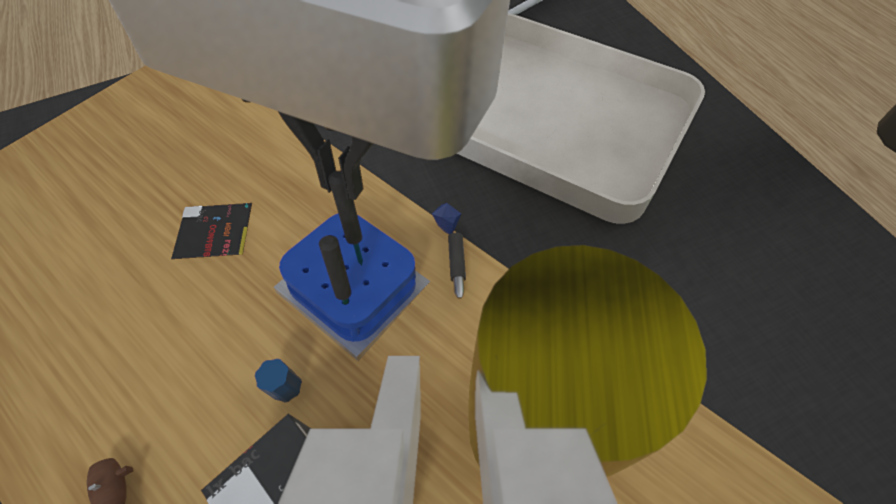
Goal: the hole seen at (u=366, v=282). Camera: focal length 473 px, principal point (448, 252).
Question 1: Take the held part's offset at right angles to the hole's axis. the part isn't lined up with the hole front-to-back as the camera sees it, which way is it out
back, away from the camera

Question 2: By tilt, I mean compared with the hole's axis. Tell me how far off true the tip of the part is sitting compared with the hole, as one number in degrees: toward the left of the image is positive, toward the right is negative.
-2°

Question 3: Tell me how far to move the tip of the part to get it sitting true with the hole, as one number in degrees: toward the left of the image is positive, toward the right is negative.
2°

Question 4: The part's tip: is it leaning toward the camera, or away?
toward

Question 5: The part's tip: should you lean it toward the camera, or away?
away

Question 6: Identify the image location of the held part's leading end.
(361, 265)

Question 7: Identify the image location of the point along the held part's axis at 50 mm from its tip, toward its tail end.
(345, 206)

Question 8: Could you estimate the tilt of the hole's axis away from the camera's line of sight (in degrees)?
32°

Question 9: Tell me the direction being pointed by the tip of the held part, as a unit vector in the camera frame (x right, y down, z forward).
[0.00, 0.59, 0.81]

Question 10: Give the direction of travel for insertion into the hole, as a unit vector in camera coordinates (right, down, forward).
[-0.03, 0.58, 0.82]

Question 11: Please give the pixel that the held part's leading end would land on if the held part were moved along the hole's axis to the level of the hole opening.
(361, 265)

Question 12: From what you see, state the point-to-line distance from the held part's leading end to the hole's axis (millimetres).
12 mm
